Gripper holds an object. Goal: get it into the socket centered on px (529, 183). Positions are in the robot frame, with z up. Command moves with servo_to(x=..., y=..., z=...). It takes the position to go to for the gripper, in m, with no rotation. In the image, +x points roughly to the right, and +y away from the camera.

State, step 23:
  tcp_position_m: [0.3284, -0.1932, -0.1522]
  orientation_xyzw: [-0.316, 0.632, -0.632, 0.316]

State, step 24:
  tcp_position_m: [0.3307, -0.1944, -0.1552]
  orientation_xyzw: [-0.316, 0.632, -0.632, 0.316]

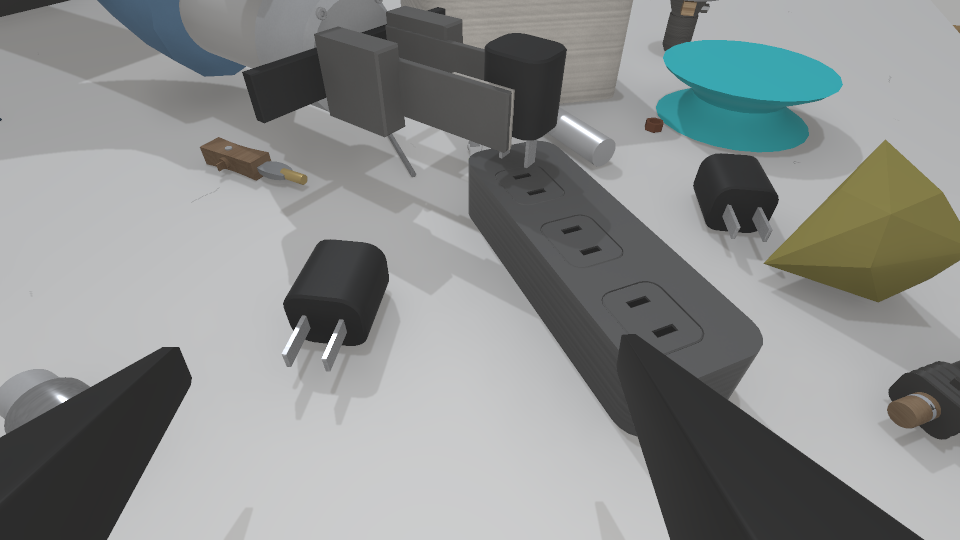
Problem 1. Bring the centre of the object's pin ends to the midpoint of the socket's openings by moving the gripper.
servo_to(x=0.3348, y=-0.2105, z=-0.1568)

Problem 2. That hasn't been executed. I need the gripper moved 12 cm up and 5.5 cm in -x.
servo_to(x=0.2757, y=-0.1944, z=-0.0352)
